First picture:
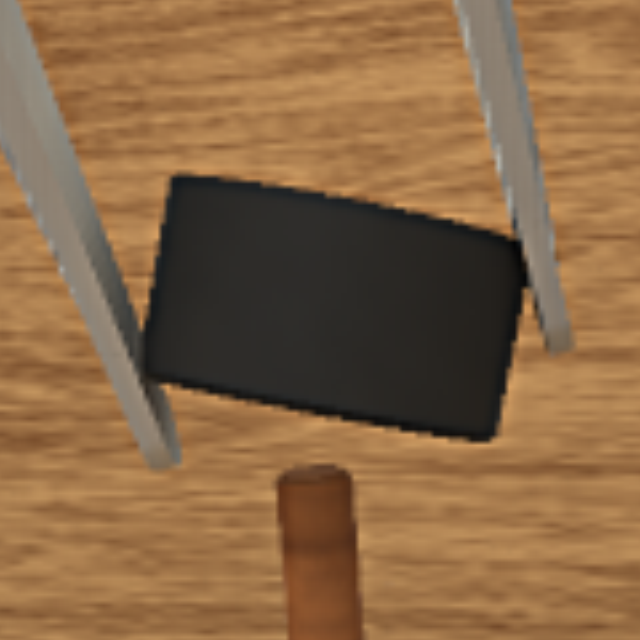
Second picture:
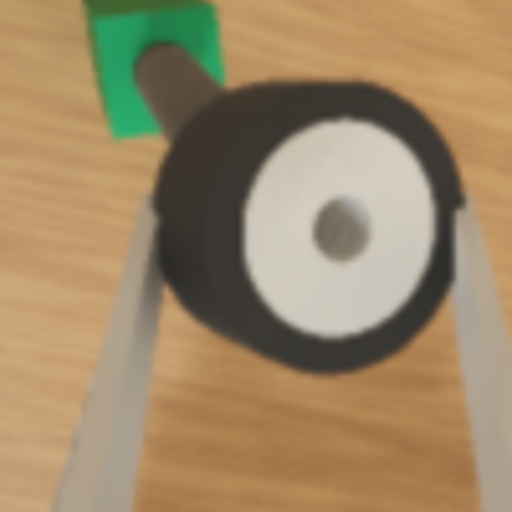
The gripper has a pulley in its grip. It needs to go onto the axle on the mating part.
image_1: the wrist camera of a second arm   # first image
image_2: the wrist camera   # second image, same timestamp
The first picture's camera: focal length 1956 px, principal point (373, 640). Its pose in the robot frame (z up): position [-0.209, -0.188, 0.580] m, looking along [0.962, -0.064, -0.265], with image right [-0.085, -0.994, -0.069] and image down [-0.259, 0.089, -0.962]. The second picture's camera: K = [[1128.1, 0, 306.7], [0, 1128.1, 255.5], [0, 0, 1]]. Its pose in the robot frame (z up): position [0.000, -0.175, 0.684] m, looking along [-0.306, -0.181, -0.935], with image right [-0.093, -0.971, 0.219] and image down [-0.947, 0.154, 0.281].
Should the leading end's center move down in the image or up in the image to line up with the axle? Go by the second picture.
Up
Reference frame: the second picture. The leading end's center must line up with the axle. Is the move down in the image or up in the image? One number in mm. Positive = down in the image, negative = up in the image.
-1.1
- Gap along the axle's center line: 5.6 mm
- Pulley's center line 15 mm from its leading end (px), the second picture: (332, 227)
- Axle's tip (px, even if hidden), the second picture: (259, 195)
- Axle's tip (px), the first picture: (313, 470)
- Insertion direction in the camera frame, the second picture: [-0.22, -0.28, 0.93]
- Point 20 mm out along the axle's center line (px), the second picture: (292, 237)
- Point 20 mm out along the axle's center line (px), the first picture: (295, 244)
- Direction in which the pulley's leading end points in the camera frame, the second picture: [-0.46, -0.13, 0.88]
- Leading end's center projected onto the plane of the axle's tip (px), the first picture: (321, 472)
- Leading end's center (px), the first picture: (316, 410)
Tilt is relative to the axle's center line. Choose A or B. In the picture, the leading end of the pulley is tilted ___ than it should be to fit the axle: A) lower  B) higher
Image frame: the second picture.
A
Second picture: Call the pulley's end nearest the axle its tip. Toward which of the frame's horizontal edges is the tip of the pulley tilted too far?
Toward the bottom edge
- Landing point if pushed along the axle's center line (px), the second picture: (265, 203)
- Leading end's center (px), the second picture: (273, 214)
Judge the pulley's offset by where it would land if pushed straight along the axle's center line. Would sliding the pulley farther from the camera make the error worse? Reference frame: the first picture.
No
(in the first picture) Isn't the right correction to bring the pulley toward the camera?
No
